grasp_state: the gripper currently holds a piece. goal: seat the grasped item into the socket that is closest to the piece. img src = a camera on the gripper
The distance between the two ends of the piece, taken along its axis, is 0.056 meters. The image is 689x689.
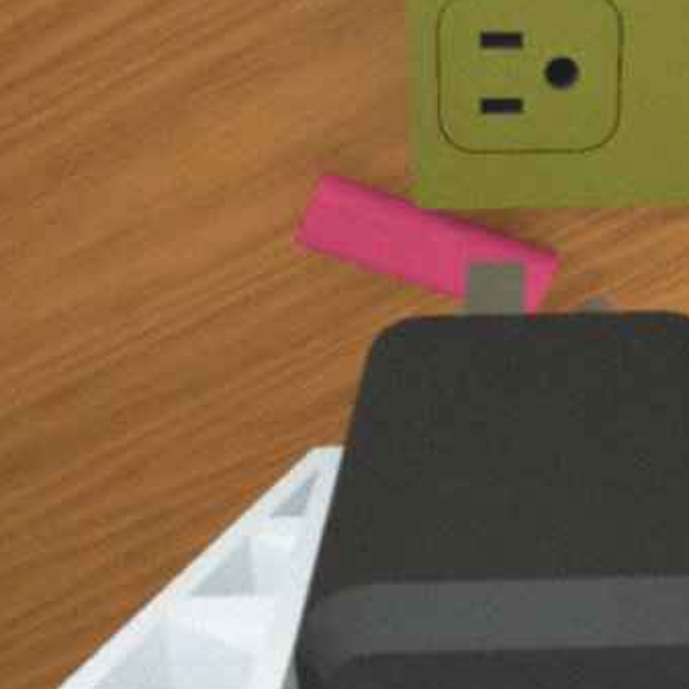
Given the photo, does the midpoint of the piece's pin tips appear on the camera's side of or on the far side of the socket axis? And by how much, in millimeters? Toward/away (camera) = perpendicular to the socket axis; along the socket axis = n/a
Far side, 0.5 mm

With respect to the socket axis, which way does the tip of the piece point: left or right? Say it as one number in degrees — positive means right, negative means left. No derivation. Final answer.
3

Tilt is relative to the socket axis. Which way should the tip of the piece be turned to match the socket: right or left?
Left

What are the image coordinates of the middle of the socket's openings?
(529, 73)

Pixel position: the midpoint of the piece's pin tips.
(543, 314)

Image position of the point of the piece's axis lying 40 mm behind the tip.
(547, 574)

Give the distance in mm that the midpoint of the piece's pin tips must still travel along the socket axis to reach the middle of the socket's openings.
84.9 mm

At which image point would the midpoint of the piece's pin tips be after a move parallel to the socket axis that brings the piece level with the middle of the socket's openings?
(517, 77)

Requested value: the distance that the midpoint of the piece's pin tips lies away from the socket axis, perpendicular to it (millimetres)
2.5 mm
